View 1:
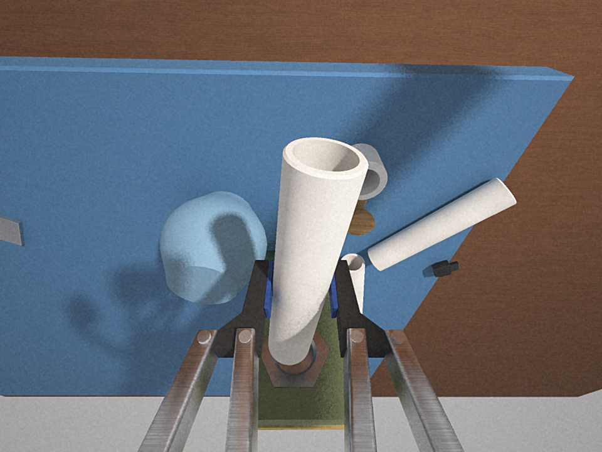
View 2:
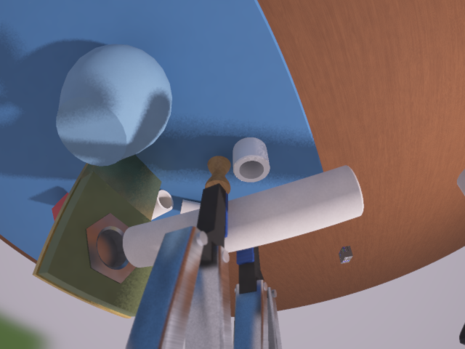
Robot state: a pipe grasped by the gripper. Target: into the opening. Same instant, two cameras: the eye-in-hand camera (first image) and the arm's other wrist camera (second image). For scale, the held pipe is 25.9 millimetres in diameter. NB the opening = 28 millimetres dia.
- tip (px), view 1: [289, 342]
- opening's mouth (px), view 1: [294, 351]
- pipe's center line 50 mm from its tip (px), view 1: [297, 298]
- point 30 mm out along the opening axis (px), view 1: [293, 333]
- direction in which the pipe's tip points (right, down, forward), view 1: [-0.12, 0.75, 0.65]
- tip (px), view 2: [137, 246]
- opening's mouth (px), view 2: [114, 247]
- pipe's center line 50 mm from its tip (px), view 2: [209, 231]
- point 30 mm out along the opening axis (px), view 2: [141, 240]
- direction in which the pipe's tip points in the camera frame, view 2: [-0.93, 0.29, 0.22]
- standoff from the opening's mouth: 3.00 cm
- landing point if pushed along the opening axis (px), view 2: [109, 253]
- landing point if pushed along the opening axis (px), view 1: [290, 359]
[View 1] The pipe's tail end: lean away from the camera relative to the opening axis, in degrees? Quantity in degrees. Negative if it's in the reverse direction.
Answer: 2
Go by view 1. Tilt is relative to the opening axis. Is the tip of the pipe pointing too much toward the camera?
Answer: Yes
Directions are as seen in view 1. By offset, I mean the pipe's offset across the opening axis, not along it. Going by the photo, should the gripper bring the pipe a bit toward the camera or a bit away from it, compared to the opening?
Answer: A bit away from the camera, 5.5 mm.
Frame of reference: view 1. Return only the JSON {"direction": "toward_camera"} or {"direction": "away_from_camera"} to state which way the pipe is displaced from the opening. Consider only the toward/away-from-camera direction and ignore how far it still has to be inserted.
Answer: {"direction": "toward_camera"}
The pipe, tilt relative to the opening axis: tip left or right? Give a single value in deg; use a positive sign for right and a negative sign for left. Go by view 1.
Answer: -7
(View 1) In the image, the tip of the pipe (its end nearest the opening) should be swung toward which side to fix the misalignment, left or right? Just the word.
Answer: right
